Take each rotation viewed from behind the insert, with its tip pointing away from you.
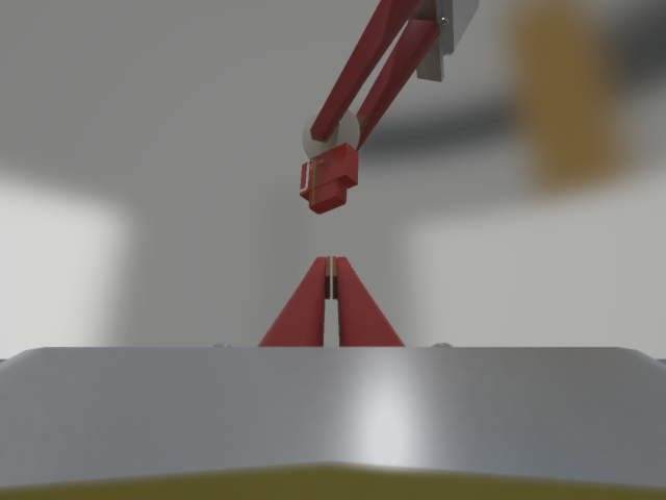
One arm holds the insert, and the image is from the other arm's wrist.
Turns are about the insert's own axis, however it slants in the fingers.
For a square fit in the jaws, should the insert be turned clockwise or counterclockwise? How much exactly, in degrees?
23 degrees counterclockwise

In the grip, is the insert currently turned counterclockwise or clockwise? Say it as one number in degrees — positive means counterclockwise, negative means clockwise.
-23
